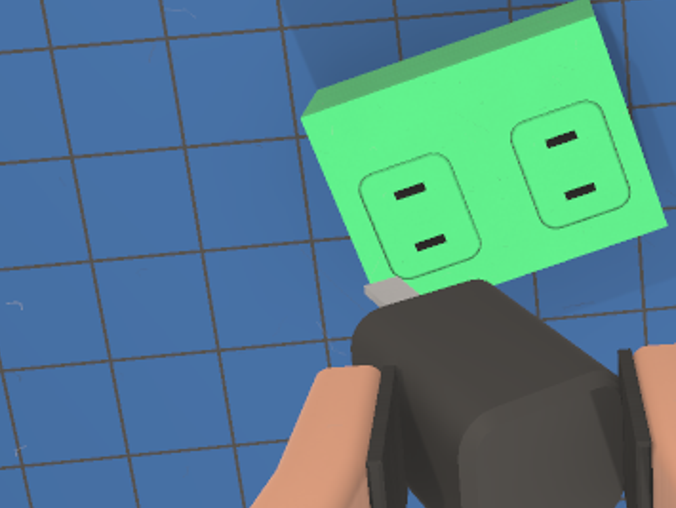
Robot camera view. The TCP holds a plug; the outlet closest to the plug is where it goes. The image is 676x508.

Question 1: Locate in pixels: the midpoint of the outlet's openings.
(420, 217)

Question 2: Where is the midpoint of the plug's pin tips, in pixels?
(383, 317)

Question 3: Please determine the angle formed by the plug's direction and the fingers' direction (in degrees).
29

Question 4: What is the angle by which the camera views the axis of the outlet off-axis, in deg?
22

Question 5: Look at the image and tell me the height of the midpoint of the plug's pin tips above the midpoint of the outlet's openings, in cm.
5.26

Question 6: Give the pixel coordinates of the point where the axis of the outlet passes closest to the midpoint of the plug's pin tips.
(398, 326)

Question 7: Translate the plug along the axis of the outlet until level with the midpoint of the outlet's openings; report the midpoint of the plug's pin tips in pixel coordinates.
(408, 209)

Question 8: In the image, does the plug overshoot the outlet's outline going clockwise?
Yes.

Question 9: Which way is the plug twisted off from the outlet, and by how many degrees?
Clockwise, 17°

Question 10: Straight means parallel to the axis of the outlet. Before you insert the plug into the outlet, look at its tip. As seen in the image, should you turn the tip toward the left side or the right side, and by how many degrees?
The right side, 29 degrees

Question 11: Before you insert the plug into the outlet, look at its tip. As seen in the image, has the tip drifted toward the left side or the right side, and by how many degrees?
The left side, 29 degrees

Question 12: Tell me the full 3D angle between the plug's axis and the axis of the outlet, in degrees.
30
